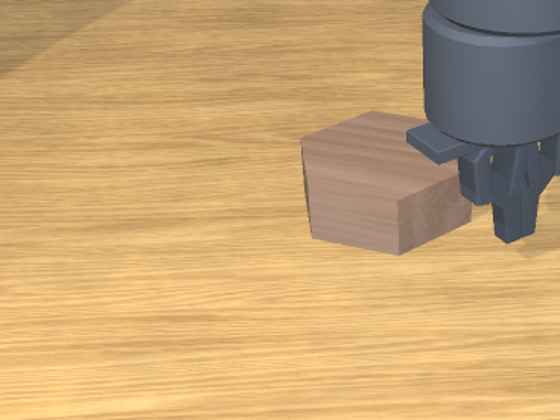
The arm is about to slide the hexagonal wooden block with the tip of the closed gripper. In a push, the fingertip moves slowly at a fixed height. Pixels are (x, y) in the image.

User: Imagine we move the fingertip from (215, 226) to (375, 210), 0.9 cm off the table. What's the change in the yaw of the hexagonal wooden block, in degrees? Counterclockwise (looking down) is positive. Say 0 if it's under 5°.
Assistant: 28
